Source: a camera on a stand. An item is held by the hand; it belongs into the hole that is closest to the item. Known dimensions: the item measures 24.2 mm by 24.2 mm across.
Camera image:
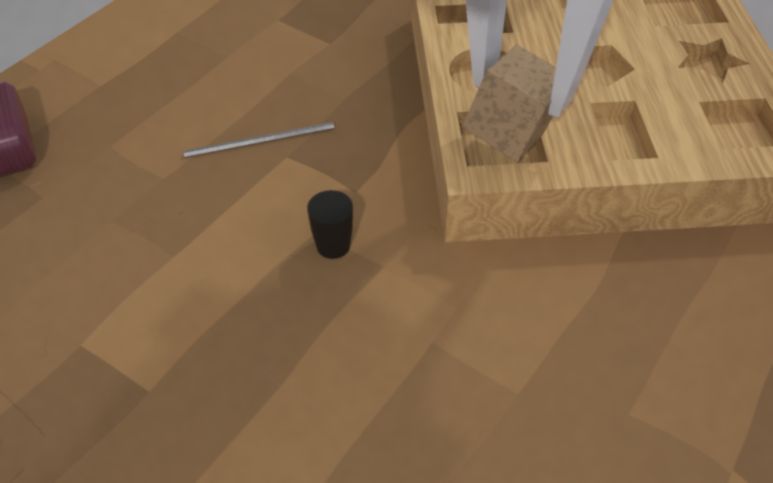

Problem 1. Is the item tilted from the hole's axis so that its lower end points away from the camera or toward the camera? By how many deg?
toward, 5°
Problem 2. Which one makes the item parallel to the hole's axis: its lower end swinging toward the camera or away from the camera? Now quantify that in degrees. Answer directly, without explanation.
away, 5°
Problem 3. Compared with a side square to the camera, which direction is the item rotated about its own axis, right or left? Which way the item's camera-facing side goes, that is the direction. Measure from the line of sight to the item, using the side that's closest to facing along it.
left
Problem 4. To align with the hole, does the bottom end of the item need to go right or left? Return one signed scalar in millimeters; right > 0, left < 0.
-0.5
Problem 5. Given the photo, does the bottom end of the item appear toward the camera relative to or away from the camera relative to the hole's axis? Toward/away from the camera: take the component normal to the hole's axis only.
toward
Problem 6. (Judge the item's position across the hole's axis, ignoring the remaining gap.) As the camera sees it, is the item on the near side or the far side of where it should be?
the near side
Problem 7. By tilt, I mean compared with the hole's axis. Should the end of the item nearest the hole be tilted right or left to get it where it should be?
right
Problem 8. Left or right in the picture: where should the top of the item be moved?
Left
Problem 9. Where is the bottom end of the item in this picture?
[503, 131]
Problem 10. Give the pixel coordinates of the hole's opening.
[501, 136]
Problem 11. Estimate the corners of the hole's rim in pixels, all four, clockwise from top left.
[456, 112], [533, 108], [548, 161], [467, 166]
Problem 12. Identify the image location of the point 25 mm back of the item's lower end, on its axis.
[528, 78]
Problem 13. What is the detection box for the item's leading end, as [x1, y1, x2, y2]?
[463, 102, 541, 161]
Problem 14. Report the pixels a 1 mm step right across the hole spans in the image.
2.7
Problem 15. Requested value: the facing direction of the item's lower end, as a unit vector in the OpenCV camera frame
[-0.26, 0.66, 0.71]
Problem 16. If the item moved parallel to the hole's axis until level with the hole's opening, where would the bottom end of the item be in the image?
[501, 140]
